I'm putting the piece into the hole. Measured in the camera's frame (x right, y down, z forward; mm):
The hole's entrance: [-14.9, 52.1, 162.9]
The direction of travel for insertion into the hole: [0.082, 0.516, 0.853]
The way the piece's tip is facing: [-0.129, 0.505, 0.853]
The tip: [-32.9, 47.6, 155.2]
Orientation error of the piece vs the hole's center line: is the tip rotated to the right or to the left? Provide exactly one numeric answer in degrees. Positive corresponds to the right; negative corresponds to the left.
-12

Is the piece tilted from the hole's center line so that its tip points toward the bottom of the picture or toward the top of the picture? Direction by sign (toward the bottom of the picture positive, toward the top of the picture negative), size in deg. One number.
-1

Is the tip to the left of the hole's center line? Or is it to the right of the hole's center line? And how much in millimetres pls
Left, 17.2 mm
